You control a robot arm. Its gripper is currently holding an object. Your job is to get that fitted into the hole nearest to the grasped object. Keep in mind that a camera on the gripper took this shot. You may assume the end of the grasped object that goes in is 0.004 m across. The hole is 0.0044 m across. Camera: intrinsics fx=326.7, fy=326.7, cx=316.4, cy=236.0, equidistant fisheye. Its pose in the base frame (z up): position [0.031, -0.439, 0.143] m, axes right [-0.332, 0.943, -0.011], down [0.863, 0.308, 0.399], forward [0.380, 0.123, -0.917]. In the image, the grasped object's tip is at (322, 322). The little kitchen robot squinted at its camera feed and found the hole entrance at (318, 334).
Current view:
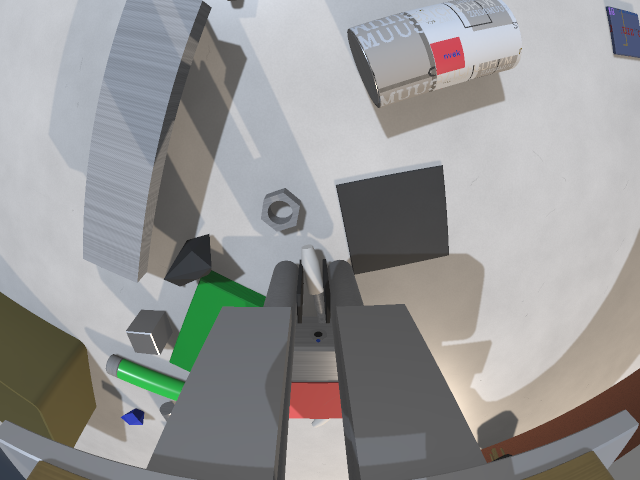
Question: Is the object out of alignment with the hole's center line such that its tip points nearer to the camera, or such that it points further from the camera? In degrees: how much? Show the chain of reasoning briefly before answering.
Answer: If it were straight, the object would be seen about 51° from end-on
It's seen about 56° from end-on
Its tail end leans 56 - 51 = 5° further from the camera, so its tip points nearer to the camera
Answer: Nearer, 5°
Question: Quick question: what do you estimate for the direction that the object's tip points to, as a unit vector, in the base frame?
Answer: [0.87, 0.50, 0.07]
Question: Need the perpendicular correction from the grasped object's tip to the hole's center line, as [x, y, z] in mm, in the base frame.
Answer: [0.8, -2.1, 0.1]
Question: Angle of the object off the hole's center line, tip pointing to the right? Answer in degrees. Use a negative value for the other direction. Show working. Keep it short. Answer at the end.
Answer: Tip at (322, 322)
30 mm back along its center line: (311, 267)
If it were straight, that would be at (322, 268)
The difference has a component of 11.4 px to the left
At about 2.26 px/mm, that's 11.4 / 2.26 = 5.0 mm
Its tail end leans asin(5.0 / 30) = 10° that way, so its tip points to the right
Answer: 10
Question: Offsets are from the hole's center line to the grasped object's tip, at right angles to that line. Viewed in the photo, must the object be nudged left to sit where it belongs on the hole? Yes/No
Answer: Yes
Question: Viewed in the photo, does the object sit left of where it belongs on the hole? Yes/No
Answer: No
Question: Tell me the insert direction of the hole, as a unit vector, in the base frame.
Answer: [0.94, 0.34, 0.00]
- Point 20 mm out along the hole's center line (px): (317, 301)
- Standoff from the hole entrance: 7.9 mm
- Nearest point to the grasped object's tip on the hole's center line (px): (318, 322)
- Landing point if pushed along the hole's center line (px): (322, 334)
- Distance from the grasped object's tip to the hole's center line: 2.3 mm
